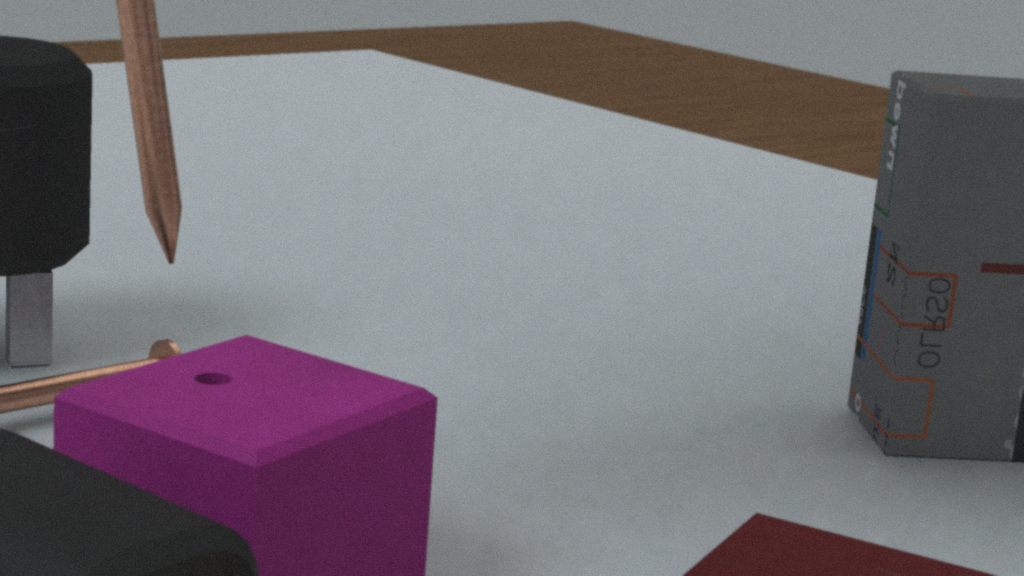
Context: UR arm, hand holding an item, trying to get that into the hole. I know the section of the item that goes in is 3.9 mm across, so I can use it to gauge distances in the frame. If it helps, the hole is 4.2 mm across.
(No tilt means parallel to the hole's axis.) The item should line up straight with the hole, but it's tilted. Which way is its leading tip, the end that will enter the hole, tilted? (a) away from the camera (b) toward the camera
b

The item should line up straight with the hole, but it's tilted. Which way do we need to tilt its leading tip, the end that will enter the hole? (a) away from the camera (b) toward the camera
a

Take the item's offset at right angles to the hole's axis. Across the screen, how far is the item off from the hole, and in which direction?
5 mm to the left

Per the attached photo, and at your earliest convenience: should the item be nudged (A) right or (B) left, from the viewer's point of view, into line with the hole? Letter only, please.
A

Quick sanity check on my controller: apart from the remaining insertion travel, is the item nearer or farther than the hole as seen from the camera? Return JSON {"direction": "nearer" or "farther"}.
{"direction": "nearer"}

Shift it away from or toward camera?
Away

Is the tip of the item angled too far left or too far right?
Too far right

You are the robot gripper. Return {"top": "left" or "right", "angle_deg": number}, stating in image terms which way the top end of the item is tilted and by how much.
{"top": "left", "angle_deg": 9}
